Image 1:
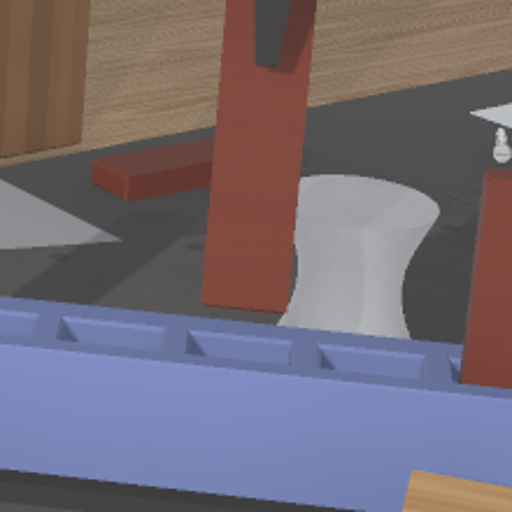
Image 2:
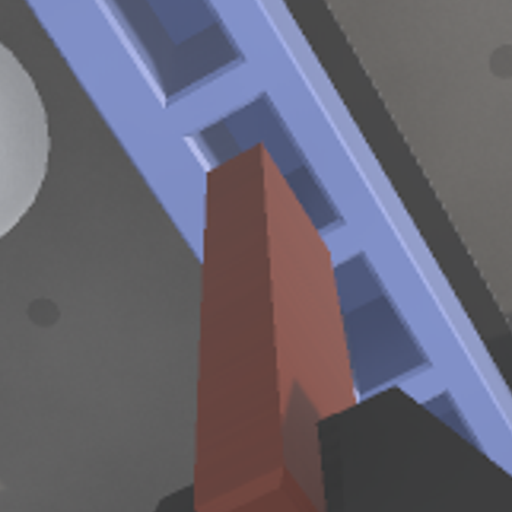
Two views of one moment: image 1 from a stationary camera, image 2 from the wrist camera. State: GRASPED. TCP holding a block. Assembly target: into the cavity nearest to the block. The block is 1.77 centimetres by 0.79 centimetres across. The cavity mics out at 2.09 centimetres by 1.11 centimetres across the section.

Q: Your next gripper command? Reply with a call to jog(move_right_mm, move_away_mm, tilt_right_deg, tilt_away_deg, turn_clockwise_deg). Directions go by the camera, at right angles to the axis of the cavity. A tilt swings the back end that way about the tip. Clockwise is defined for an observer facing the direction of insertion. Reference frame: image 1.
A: jog(0.1, 0.1, 0, 0, 0)
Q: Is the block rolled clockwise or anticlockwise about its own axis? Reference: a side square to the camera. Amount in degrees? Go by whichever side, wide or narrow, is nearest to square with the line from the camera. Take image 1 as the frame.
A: Anticlockwise, 1 degree
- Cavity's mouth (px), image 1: (240, 347)
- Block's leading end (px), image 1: (243, 304)
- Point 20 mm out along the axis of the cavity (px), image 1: (248, 258)
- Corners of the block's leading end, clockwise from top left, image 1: (206, 295), (282, 303), (282, 314), (205, 306)
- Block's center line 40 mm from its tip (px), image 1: (260, 121)
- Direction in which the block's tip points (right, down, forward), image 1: [-0.04, 0.96, 0.27]
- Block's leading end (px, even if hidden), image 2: (269, 209)
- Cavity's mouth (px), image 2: (266, 180)
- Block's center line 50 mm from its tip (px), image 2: (286, 430)
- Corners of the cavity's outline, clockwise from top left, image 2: (190, 138), (262, 97), (339, 221), (269, 259)
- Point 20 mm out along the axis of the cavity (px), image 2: (270, 244)
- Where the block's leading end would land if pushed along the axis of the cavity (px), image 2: (267, 181)
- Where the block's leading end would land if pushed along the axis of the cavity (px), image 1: (240, 347)
